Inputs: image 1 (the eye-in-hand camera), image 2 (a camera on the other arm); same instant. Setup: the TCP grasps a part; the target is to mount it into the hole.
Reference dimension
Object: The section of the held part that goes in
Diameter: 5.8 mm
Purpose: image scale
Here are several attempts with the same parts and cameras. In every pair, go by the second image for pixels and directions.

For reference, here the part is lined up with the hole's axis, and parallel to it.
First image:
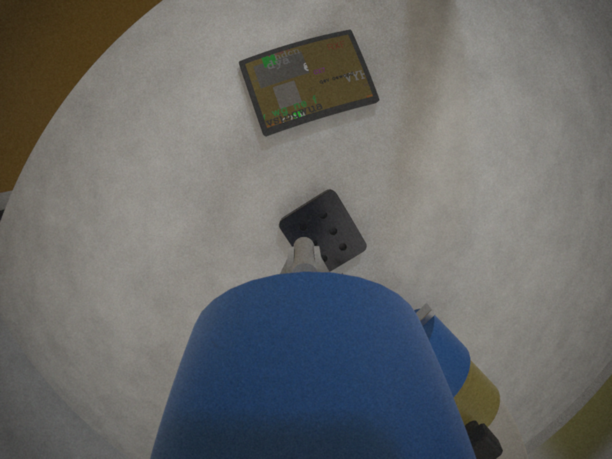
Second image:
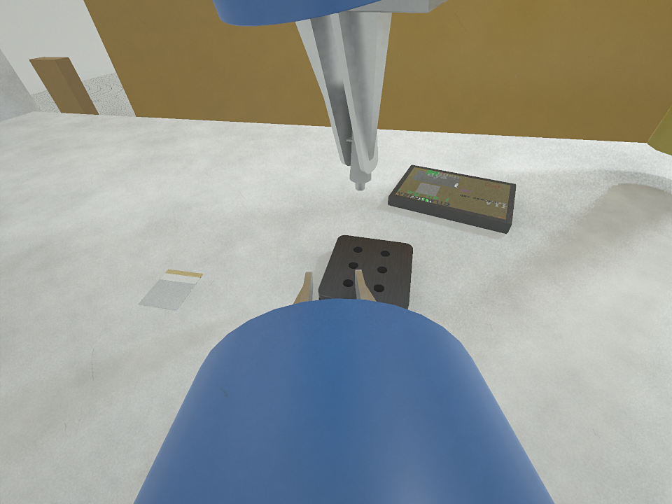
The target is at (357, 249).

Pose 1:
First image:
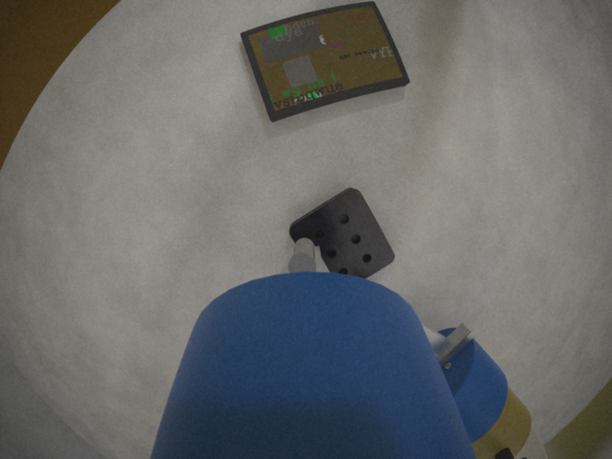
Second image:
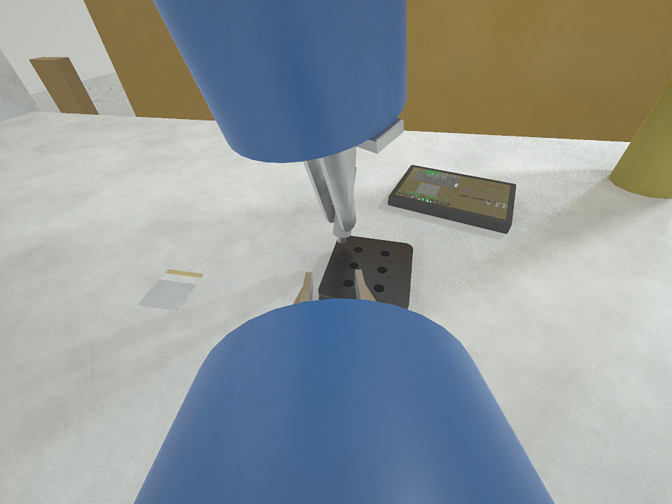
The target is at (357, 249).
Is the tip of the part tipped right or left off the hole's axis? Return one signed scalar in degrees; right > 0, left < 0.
-3
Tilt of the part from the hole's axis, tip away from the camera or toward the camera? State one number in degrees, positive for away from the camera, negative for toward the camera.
-6
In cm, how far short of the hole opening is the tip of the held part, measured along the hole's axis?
0.6 cm

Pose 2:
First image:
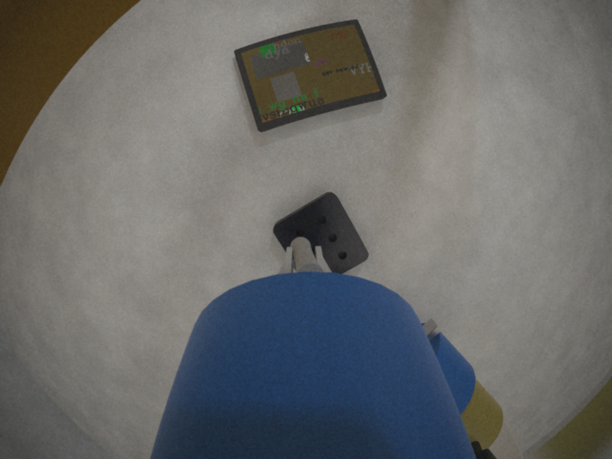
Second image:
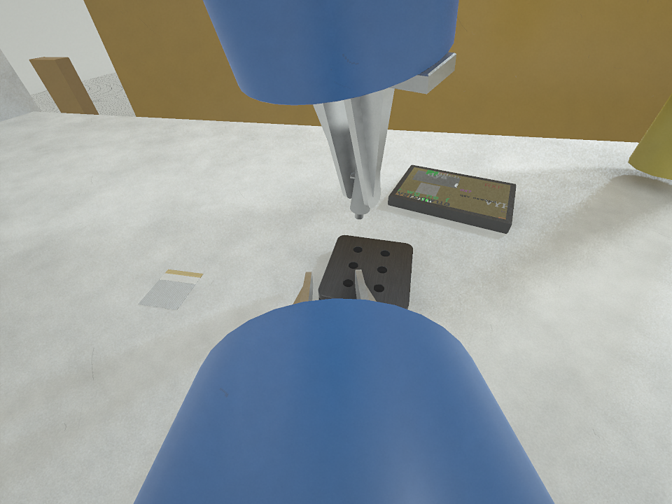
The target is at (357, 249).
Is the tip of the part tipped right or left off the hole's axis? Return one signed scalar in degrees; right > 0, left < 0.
-4
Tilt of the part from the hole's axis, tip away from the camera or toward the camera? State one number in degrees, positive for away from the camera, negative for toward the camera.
4
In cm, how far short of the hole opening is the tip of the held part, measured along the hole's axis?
2.8 cm

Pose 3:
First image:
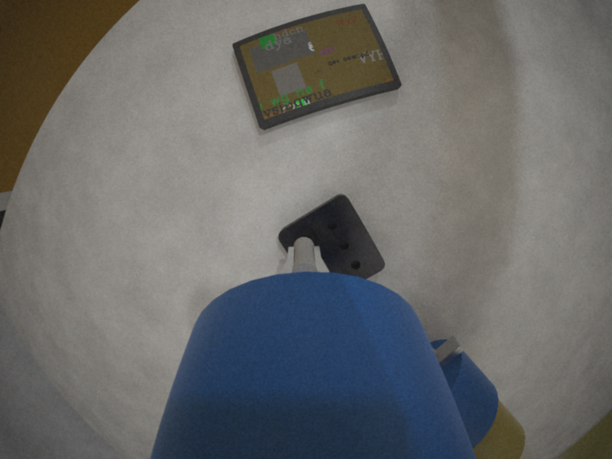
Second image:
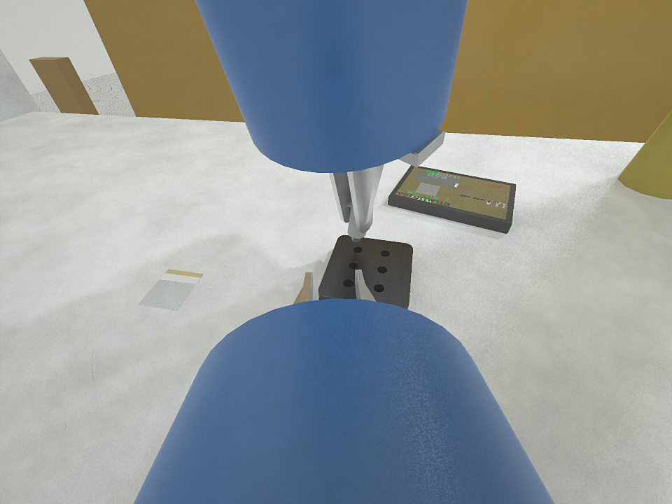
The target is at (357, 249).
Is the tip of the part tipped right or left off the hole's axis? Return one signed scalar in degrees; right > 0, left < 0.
-4
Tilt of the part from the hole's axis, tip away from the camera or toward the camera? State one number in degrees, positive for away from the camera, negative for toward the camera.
4
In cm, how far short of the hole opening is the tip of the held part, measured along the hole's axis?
0.8 cm

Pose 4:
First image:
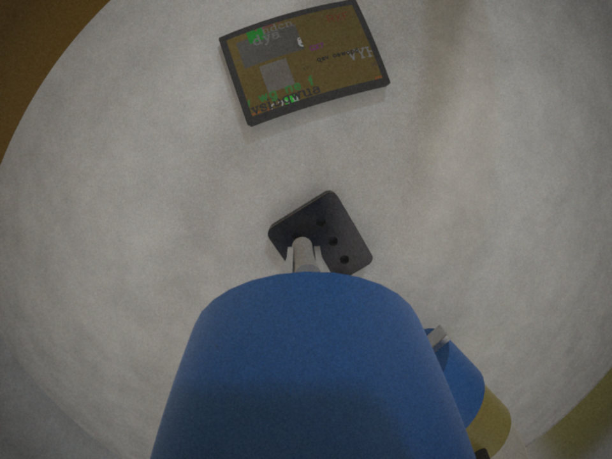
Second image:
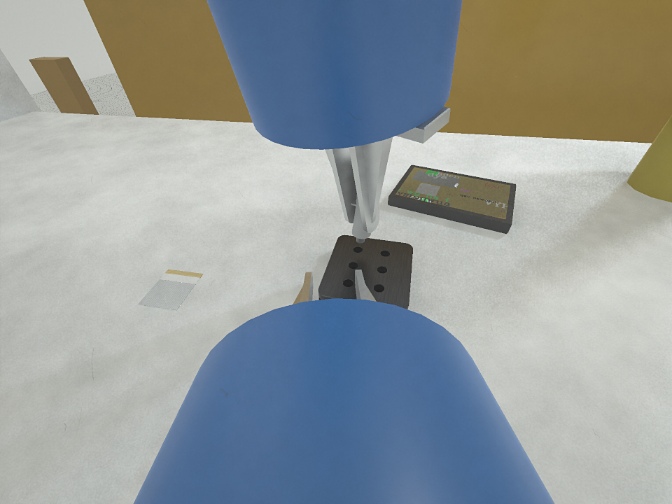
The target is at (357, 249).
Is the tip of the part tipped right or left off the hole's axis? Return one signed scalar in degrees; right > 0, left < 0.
-4
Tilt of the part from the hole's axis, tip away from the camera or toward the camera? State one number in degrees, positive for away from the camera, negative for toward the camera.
0
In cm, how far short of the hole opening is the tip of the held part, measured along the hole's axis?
1.0 cm
